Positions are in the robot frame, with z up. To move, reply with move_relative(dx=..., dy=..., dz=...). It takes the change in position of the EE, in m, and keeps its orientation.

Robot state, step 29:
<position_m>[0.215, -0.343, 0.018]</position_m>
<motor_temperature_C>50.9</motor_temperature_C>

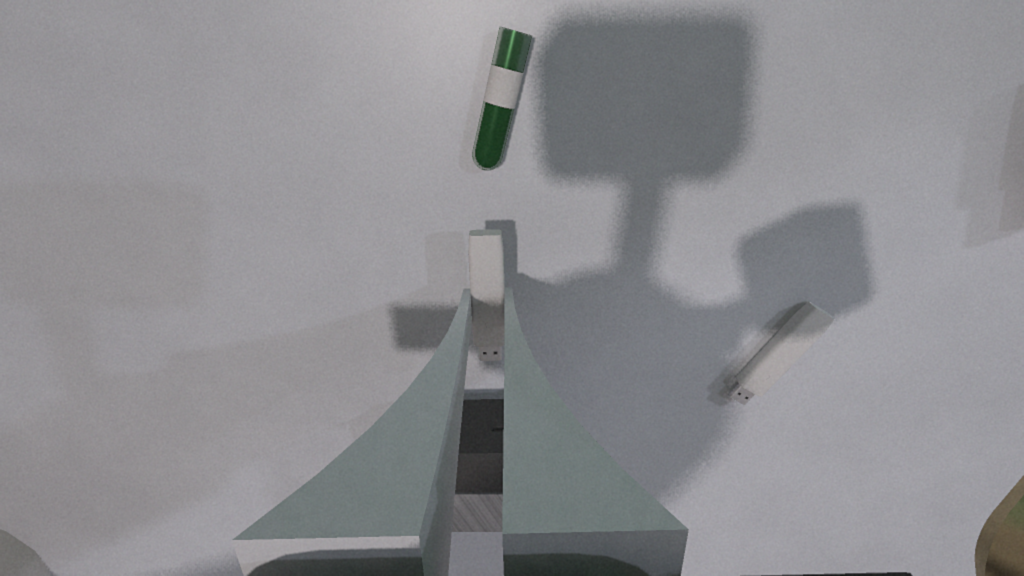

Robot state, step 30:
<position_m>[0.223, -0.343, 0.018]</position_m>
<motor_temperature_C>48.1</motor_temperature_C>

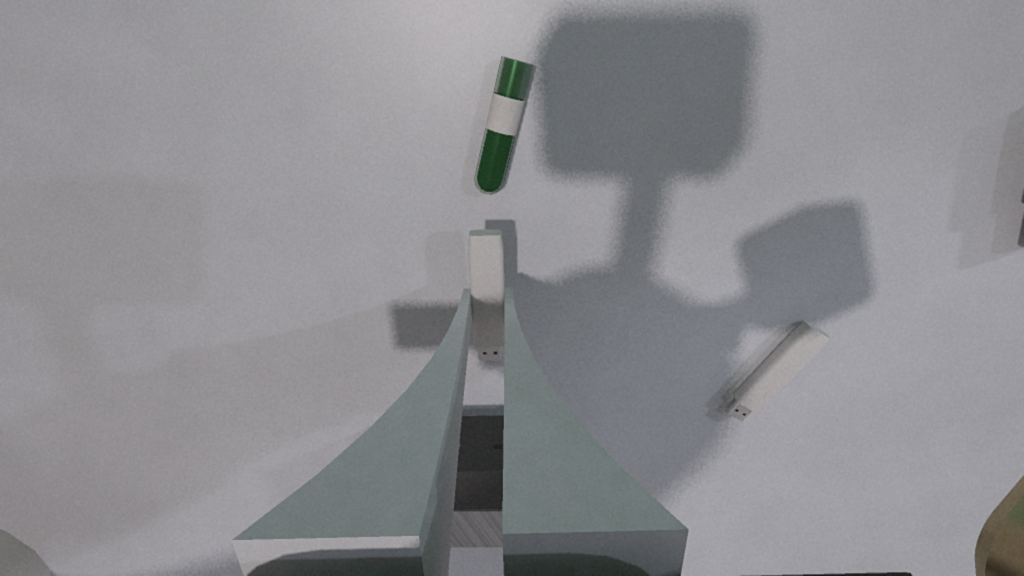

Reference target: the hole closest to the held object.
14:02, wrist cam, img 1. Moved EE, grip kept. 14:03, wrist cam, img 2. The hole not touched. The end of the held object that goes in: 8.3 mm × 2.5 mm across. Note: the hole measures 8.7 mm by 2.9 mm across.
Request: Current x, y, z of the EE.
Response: [0.223, -0.343, 0.018]
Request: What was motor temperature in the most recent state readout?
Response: 48.1 C
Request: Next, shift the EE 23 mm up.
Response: move_relative(dx=0.000, dy=0.000, dz=0.023)
